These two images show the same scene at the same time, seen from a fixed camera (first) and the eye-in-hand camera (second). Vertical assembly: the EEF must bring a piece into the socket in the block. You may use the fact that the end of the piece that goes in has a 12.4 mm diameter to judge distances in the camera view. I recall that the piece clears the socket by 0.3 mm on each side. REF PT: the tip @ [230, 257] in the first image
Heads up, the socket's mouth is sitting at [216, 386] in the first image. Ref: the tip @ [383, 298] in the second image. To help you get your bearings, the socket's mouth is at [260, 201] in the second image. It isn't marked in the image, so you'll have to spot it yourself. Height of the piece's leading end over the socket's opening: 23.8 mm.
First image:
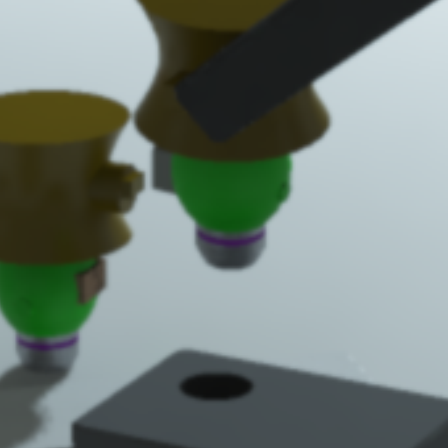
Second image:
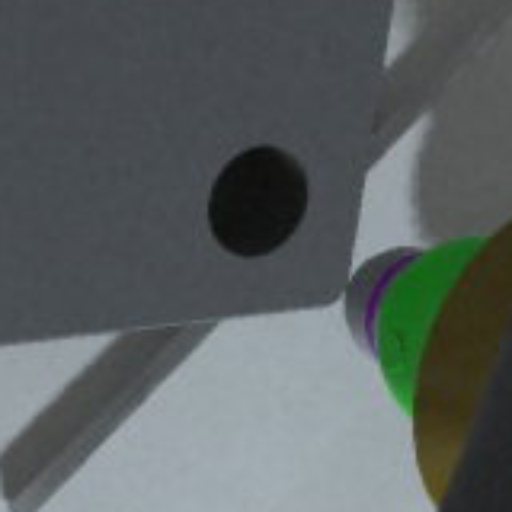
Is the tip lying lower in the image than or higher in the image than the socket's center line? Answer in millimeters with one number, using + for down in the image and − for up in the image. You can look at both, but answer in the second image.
+2.9
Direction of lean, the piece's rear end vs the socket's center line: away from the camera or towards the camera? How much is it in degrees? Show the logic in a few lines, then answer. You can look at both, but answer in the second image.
Tip at [383, 298]
10 mm back along its center line: [445, 324]
If it were straight, that would be at [449, 334]
The difference has a component of 7.7 px towards the camera
At about 6.69 px/mm, that's 7.7 / 6.69 = 1.2 mm
Its rear end leans asin(1.2 / 10) = 7° that way, so its tip points away from the camera
=> towards, 7°
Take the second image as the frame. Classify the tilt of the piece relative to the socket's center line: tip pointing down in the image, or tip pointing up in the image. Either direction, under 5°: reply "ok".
ok
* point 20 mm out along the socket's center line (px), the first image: [215, 280]
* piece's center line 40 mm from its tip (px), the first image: [232, 49]
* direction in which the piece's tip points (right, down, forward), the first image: [-0.01, 0.90, 0.43]
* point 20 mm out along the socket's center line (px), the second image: [376, 263]
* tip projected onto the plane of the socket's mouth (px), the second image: [243, 221]
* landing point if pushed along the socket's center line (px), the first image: [231, 383]
